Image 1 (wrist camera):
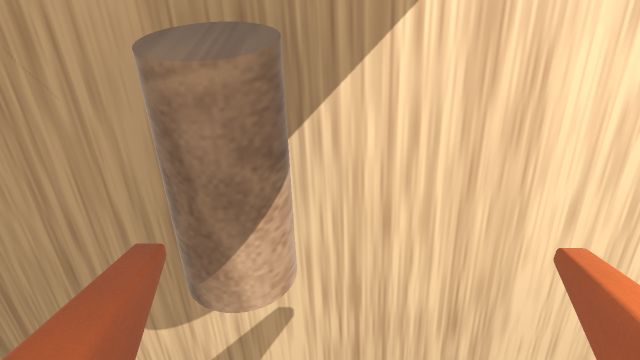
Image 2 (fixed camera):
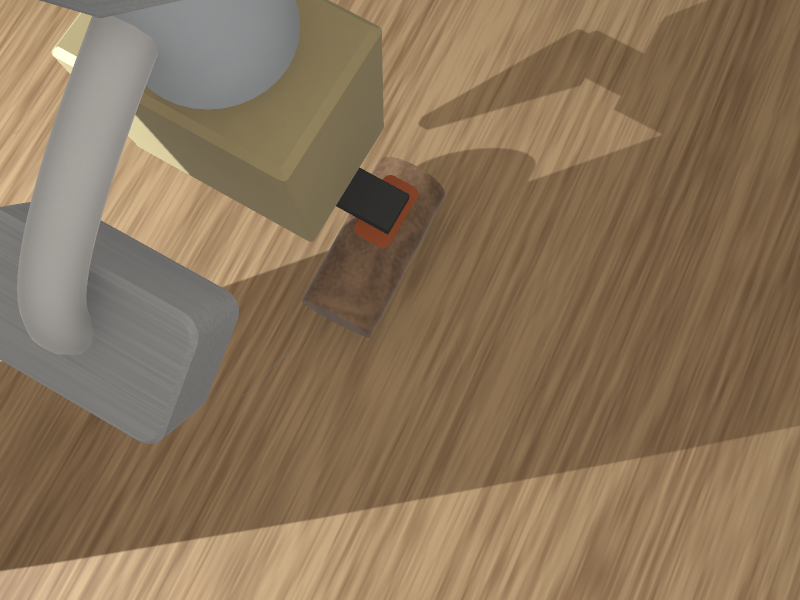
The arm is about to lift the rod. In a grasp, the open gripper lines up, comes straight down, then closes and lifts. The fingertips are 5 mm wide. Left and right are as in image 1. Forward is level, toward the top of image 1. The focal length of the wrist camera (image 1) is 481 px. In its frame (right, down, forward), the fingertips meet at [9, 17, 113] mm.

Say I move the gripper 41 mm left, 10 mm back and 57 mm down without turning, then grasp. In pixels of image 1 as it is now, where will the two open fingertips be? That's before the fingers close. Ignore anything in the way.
[98, 166] and [362, 169]

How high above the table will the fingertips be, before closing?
14 mm

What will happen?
It's held firmly, and lifts cleanly.

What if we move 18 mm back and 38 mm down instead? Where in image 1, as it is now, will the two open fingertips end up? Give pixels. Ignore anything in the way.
[208, 217] and [491, 220]

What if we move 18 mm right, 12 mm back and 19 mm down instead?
[256, 241] and [581, 244]
